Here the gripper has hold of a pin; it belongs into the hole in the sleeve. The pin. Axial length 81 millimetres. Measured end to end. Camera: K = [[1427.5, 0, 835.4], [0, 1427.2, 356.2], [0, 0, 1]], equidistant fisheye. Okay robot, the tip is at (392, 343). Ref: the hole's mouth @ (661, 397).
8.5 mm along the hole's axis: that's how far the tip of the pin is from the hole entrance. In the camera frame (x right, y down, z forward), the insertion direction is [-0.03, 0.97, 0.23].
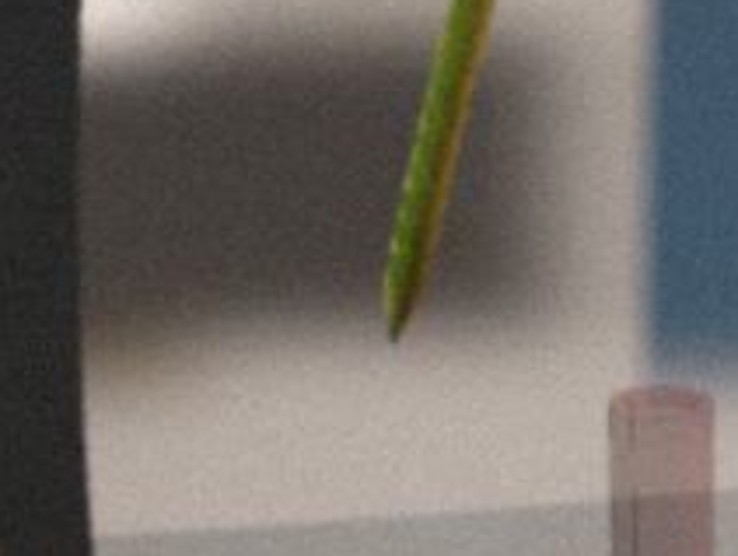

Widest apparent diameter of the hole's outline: 60 px
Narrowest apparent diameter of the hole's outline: 16 px
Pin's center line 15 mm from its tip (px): (431, 166)
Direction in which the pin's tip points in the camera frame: [-0.29, 0.92, 0.25]
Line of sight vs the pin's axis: 71°
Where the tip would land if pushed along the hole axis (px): (397, 443)
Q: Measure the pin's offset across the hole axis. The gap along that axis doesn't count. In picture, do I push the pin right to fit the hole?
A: Yes
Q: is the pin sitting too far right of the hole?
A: no
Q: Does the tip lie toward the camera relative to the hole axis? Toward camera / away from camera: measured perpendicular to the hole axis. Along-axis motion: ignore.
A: Yes
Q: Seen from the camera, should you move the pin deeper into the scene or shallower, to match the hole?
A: Deeper
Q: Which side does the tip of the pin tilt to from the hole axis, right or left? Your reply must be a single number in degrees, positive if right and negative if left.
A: -14
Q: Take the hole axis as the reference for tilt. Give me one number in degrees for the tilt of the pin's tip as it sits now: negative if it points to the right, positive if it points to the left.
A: +14°
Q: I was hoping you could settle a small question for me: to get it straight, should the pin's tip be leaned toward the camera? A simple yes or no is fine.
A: Yes
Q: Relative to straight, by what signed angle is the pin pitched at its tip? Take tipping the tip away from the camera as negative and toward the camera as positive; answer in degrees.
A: -5°
